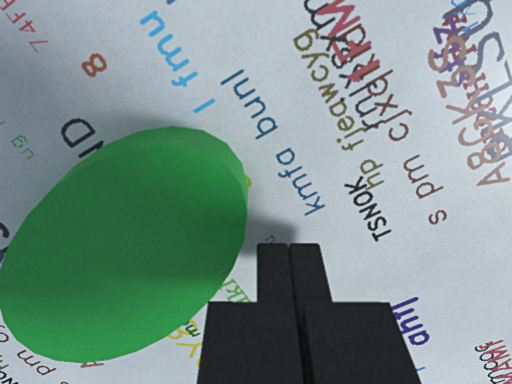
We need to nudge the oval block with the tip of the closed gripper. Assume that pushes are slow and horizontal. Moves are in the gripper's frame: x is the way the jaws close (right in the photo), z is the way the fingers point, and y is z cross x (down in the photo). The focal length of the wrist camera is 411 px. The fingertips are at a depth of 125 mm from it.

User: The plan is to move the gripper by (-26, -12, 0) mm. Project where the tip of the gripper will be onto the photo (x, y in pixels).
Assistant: (199, 224)

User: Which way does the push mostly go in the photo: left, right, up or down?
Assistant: left

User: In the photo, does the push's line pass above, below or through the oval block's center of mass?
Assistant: Above it

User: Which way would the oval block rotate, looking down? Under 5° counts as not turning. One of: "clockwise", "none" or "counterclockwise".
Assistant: counterclockwise
